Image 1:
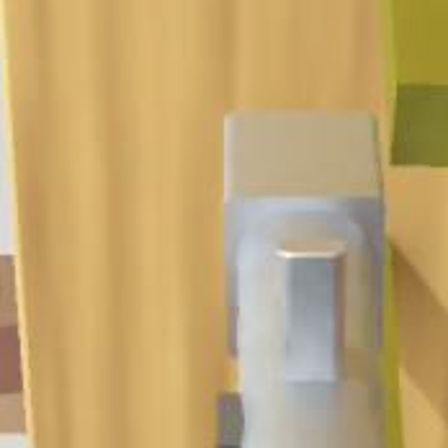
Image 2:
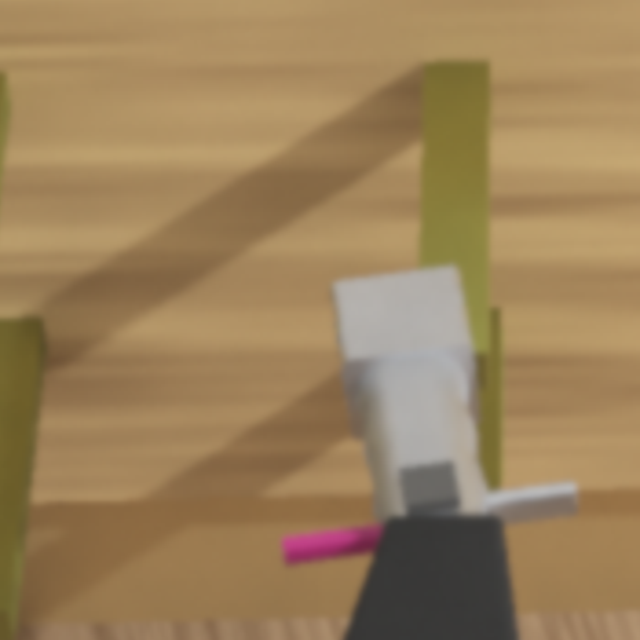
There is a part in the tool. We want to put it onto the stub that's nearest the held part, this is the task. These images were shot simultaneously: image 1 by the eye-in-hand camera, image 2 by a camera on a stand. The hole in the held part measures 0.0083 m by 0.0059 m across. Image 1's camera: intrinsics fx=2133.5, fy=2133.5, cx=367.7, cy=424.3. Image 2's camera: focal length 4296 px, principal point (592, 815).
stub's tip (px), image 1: (428, 126)
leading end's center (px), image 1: (300, 188)
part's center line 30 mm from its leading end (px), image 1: (310, 414)
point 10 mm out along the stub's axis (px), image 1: (436, 206)
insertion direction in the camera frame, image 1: [-0.03, -0.70, 0.72]
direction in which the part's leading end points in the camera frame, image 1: [-0.05, -0.60, 0.80]
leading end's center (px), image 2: (398, 312)
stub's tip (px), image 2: (453, 372)
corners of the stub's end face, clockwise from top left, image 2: (416, 354), (487, 352), (489, 389), (419, 391)
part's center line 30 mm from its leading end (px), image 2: (429, 498)
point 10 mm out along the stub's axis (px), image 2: (452, 432)
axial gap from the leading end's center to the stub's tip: 1.1 mm
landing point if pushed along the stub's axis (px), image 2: (398, 306)
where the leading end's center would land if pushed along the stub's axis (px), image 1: (300, 180)

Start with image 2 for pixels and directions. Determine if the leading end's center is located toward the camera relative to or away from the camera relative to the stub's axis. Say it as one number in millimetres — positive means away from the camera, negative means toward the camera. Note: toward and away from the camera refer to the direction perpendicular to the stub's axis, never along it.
-9.4

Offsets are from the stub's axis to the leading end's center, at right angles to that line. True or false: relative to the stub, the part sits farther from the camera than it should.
False

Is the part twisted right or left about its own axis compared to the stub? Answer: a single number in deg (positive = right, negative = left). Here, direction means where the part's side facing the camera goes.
-2

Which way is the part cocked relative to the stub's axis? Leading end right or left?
left

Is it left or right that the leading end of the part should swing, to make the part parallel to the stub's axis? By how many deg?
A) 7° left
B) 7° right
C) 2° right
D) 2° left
B

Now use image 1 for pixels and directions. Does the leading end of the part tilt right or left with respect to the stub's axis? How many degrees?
left, 1°

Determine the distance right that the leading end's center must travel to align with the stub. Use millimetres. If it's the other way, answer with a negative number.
10.3

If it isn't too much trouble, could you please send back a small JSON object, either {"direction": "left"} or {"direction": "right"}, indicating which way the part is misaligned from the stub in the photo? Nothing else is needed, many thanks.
{"direction": "left"}

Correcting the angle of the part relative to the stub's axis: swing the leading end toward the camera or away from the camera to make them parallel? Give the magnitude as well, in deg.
toward, 7°

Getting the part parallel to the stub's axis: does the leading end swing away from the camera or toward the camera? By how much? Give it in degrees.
toward, 7°
